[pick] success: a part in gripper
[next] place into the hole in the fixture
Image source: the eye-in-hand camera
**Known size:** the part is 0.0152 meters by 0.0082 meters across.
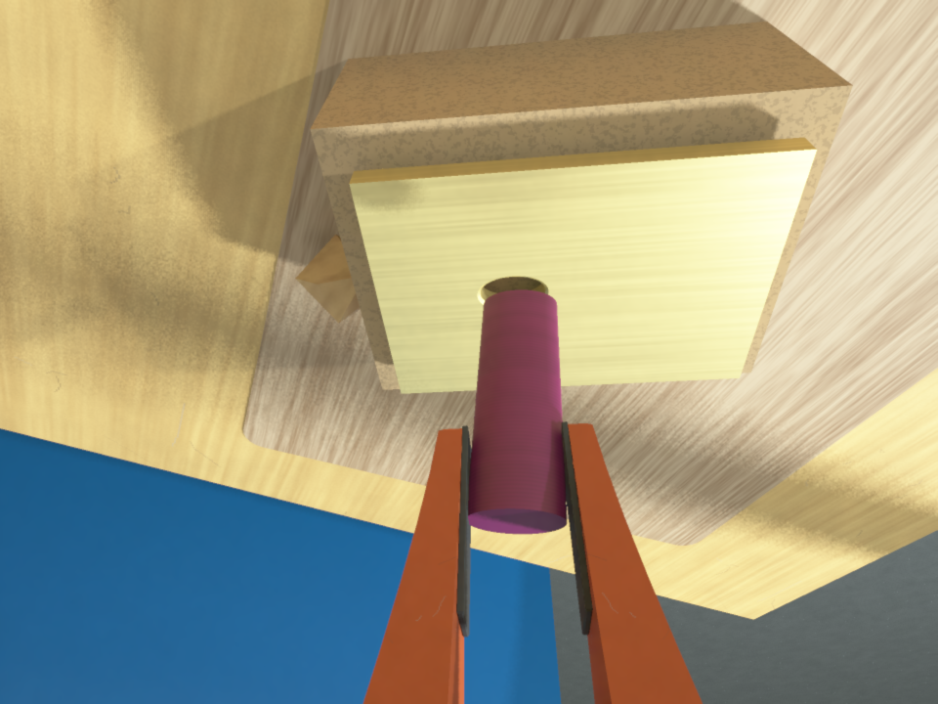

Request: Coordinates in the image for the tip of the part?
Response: (519, 304)

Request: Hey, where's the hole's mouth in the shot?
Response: (512, 293)

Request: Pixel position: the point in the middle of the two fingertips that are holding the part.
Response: (515, 438)

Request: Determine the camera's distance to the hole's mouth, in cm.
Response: 14.7 cm

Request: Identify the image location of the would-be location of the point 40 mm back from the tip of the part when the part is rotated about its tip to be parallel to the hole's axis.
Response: (531, 465)

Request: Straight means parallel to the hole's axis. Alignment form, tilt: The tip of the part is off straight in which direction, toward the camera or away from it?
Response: The tip is off straight by 3° toward the camera.

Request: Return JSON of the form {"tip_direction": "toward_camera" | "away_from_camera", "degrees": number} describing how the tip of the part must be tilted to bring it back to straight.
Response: {"tip_direction": "away_from_camera", "degrees": 3}

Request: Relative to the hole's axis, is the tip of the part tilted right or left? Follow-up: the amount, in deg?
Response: Right, 4 degrees

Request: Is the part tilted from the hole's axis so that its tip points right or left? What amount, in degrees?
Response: Right, 4 degrees

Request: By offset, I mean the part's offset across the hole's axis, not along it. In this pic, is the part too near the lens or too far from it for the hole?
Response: Too near

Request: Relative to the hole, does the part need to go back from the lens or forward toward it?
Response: Back from the lens, 14.7 mm.
